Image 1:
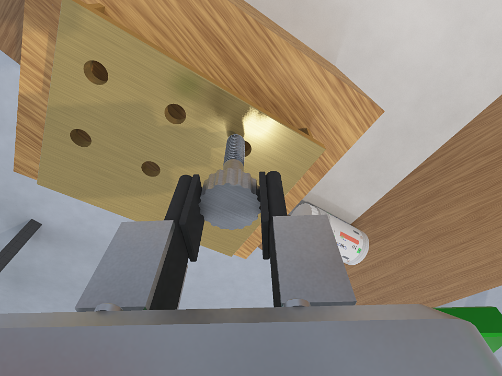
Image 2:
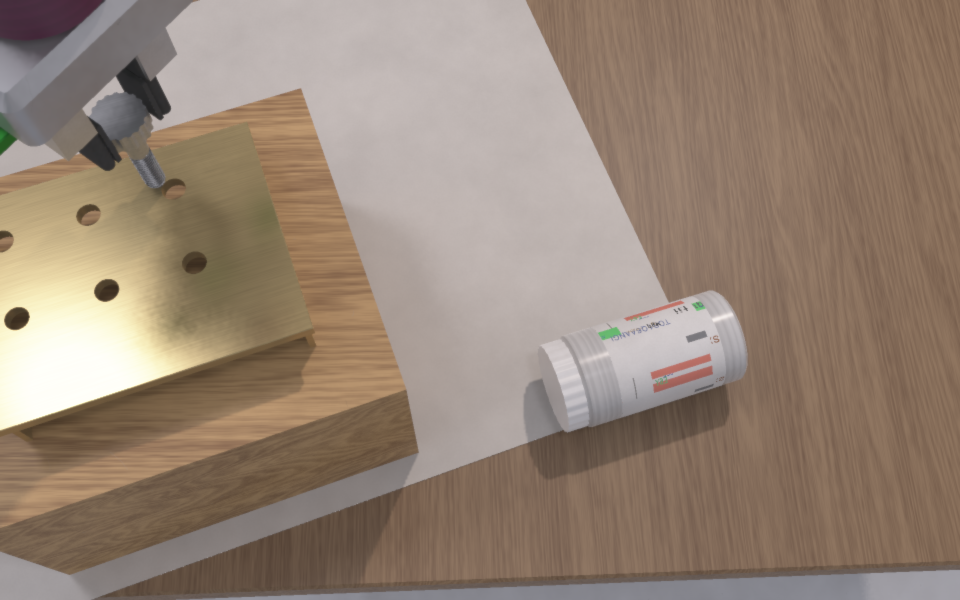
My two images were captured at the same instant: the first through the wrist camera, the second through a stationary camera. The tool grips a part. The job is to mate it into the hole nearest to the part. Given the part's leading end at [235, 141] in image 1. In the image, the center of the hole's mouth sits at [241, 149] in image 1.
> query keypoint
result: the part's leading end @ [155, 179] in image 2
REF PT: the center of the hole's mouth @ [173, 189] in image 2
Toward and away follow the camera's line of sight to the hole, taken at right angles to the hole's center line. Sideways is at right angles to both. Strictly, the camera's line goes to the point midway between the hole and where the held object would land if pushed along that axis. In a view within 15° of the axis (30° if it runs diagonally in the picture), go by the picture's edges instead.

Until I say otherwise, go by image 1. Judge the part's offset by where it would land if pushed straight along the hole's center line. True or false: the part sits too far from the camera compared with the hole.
False
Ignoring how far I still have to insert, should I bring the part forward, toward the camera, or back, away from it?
I should bring it back.
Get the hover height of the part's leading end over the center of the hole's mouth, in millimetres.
5.0 mm
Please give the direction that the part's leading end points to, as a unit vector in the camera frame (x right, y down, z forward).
[0.01, -0.60, 0.80]
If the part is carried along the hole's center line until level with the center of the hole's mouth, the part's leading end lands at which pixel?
[236, 137]
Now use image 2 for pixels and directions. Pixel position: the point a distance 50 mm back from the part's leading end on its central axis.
[121, 121]
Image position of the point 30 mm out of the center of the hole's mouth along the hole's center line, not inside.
[155, 156]
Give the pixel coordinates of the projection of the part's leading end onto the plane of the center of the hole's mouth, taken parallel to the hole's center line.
[158, 184]
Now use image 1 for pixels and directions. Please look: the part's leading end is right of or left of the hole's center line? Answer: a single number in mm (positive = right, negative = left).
-3.5
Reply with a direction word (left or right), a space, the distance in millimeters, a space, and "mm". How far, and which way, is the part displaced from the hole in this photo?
left 3.5 mm
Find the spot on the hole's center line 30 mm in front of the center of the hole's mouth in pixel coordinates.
[240, 179]
